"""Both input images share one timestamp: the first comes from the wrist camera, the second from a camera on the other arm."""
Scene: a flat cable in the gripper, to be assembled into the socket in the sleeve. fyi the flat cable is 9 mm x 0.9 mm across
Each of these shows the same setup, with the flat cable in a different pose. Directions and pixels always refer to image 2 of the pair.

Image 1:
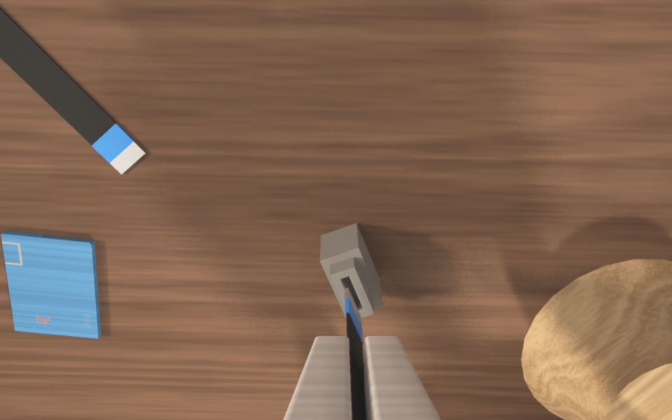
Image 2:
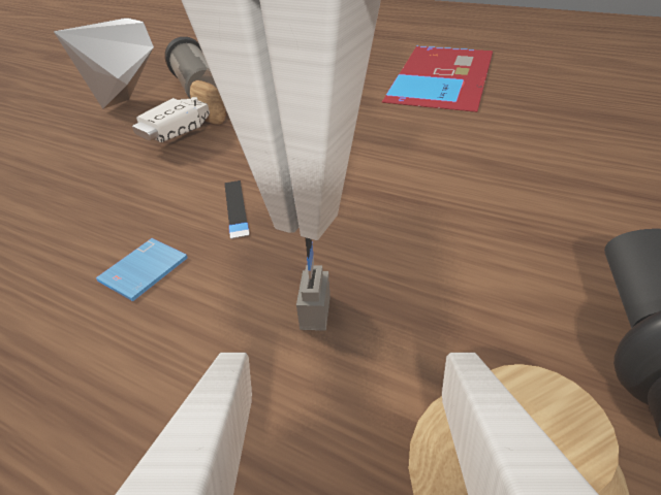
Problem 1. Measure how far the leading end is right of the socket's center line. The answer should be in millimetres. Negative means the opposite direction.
0.1
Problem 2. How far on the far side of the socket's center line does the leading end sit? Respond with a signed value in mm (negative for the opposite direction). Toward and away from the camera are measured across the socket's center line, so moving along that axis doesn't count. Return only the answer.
0.2
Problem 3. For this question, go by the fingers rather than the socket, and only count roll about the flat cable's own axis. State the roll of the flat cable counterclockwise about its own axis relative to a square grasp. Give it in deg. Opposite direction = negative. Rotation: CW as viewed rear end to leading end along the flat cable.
21
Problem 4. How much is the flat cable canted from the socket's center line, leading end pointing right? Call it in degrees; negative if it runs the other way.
0
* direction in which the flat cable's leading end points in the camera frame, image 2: [0.05, 0.75, 0.66]

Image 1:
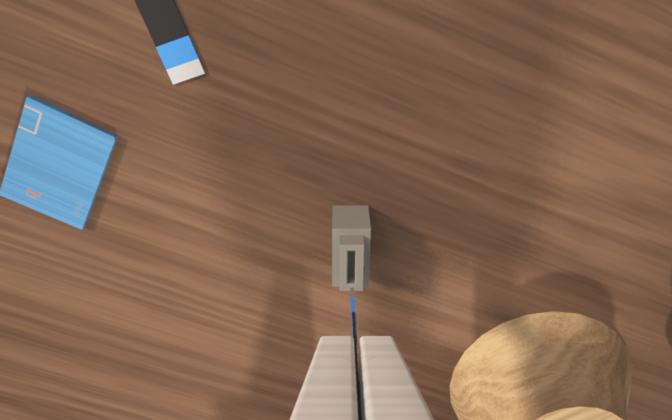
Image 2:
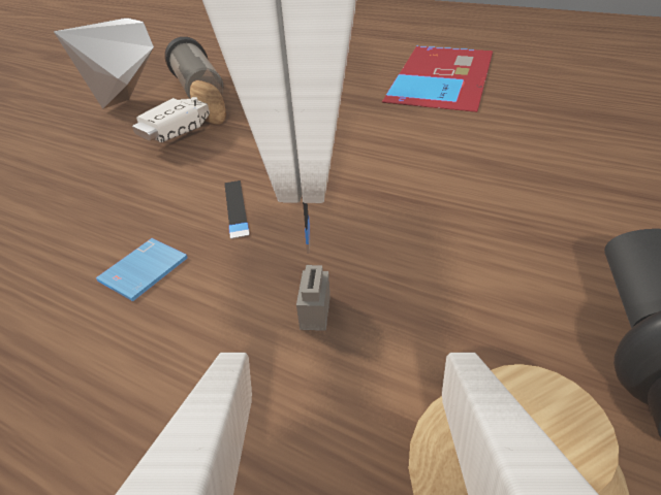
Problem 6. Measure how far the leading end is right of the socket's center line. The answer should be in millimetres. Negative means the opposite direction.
0.0
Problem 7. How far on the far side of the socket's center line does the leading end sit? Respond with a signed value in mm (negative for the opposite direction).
0.3
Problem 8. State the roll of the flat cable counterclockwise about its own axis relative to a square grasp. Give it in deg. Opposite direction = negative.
4
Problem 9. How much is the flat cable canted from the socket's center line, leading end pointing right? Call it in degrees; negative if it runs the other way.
-1
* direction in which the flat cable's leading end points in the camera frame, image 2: [0.04, 0.78, 0.62]

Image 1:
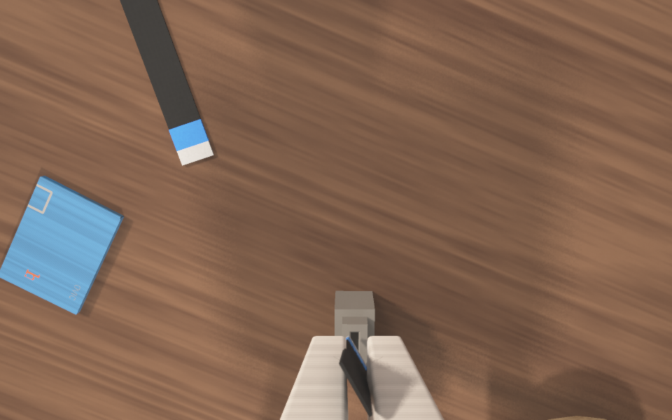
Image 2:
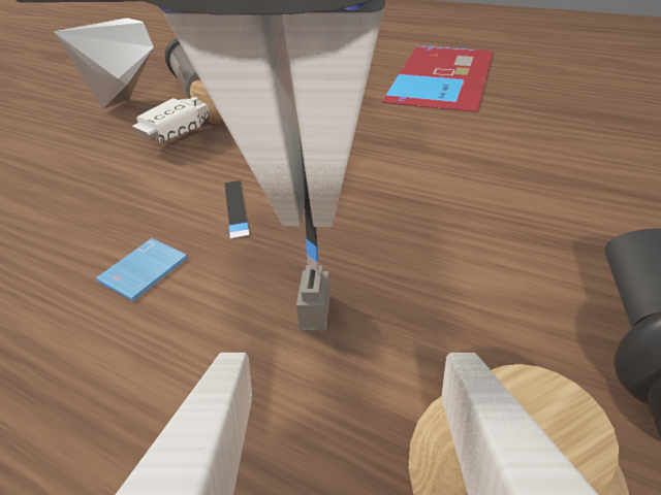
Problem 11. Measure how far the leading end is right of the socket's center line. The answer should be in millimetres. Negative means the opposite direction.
0.8
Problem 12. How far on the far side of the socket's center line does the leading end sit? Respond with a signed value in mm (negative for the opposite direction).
1.6
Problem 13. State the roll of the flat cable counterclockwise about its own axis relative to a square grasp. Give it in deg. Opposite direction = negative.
31
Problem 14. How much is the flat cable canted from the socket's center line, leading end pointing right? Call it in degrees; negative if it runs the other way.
-2
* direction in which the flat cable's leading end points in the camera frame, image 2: [0.04, 0.93, 0.37]

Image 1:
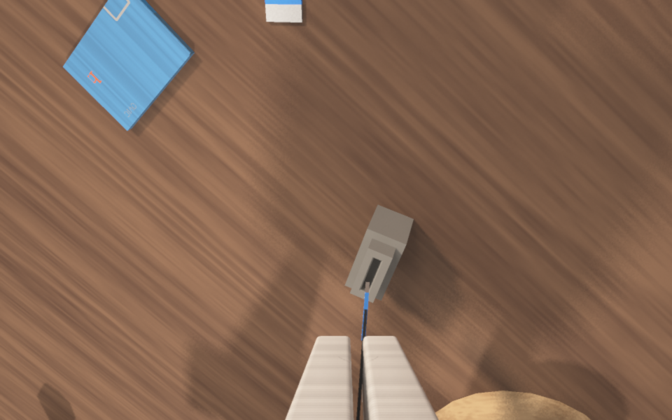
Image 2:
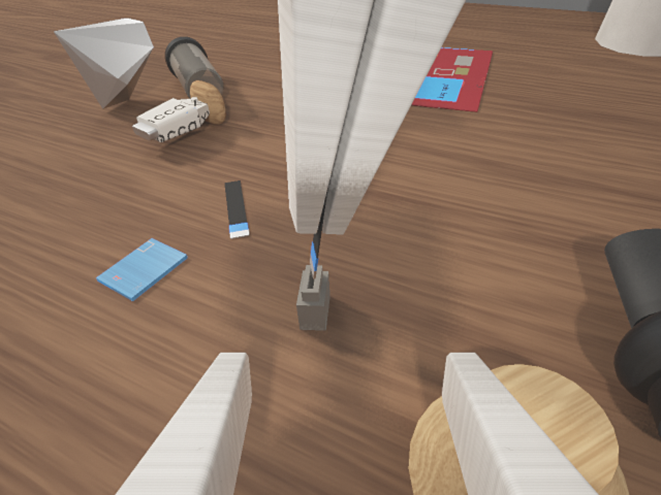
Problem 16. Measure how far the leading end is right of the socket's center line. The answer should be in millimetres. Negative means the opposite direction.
0.5
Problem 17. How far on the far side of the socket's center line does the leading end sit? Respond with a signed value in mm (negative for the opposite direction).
-2.0
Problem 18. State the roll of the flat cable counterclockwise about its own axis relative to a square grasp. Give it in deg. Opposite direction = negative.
-2
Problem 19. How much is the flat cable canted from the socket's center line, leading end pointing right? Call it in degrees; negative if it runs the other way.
-9
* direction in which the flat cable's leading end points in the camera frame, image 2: [-0.12, 0.74, 0.66]

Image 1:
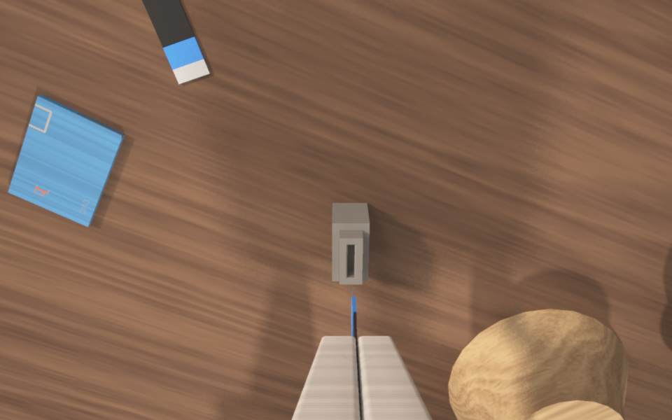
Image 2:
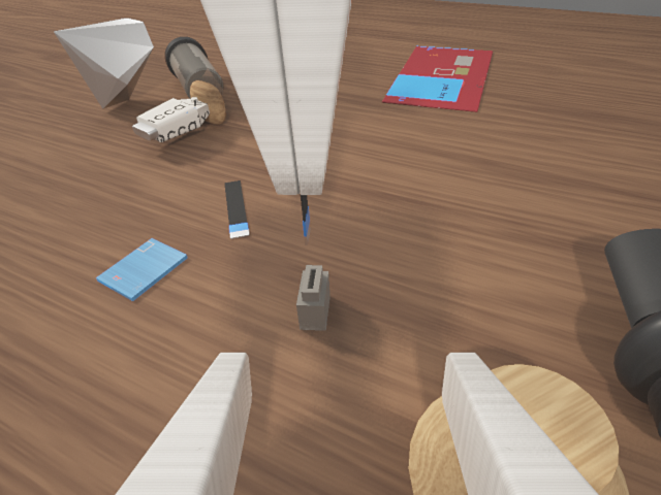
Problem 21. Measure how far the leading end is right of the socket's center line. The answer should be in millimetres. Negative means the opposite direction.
0.0
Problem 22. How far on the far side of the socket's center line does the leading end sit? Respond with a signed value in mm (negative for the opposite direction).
0.0
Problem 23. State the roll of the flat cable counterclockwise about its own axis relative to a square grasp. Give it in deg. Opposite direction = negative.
0
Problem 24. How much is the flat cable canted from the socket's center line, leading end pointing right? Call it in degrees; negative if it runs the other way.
0
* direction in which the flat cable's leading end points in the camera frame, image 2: [0.05, 0.76, 0.65]

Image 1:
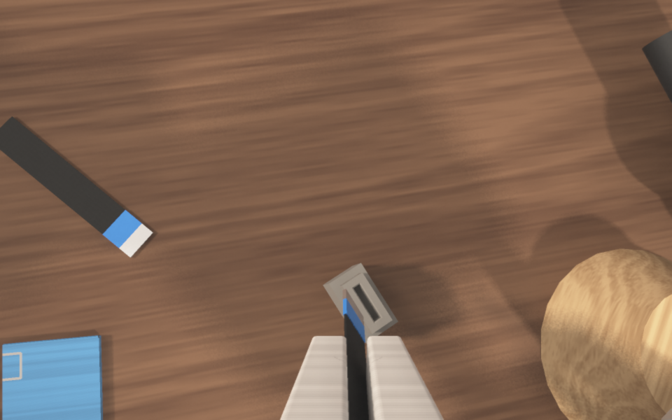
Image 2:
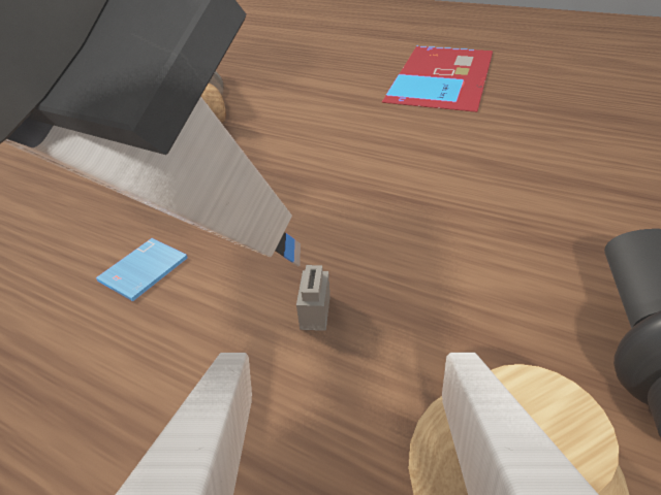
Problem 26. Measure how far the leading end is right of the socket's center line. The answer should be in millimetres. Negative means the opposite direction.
-3.8
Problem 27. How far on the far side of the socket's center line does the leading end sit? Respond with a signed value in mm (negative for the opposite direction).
3.6
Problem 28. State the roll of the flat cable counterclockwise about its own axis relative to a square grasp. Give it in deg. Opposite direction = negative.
28
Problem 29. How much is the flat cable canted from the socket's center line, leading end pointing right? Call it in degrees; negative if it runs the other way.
28
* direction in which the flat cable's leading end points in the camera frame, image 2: [0.46, 0.38, 0.80]
